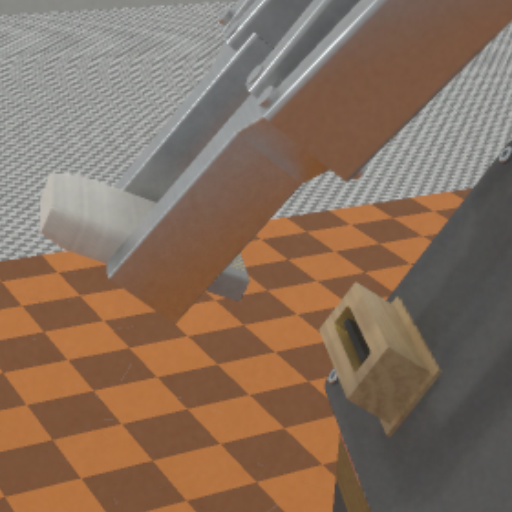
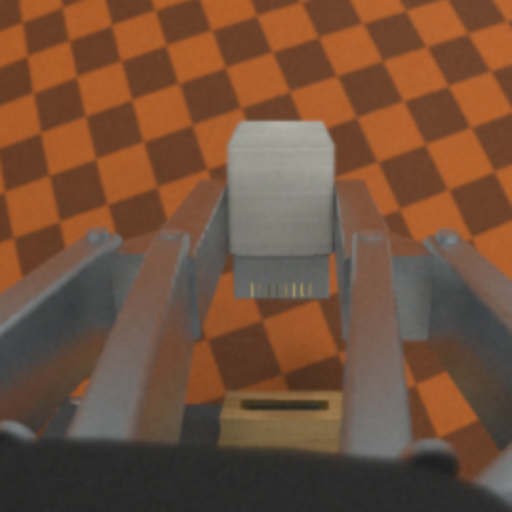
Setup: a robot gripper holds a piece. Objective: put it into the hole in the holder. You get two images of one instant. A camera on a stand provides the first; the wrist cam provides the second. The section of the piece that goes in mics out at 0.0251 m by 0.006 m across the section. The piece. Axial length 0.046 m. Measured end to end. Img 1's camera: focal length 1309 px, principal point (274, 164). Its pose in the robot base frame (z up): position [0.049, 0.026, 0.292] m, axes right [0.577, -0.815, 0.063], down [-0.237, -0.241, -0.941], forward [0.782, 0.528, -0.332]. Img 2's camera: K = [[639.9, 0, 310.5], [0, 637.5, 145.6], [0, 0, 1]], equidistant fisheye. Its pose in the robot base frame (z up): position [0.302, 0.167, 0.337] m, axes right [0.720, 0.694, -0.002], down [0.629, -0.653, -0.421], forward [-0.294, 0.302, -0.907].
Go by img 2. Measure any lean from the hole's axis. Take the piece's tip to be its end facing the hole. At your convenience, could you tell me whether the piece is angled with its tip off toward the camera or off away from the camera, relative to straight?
Toward

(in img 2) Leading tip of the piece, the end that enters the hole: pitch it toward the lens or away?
Away
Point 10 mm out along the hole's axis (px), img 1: (318, 317)
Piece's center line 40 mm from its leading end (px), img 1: (73, 211)
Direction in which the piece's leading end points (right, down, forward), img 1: [0.90, 0.34, 0.28]
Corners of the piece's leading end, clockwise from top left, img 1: (235, 236), (250, 280), (239, 303), (225, 257)
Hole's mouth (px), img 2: (284, 405)
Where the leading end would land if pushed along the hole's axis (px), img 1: (351, 337)
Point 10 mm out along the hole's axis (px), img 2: (283, 374)
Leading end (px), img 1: (237, 268)
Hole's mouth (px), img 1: (351, 337)
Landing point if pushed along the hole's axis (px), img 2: (284, 405)

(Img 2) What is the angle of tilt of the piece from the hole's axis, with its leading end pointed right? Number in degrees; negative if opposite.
0
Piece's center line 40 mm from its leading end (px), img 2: (280, 146)
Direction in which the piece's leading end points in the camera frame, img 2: [0.01, 1.00, -0.07]
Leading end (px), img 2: (282, 296)

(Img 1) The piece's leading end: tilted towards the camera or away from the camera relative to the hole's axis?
Towards

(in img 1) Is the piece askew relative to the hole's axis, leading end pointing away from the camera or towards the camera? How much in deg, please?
Towards, 3°
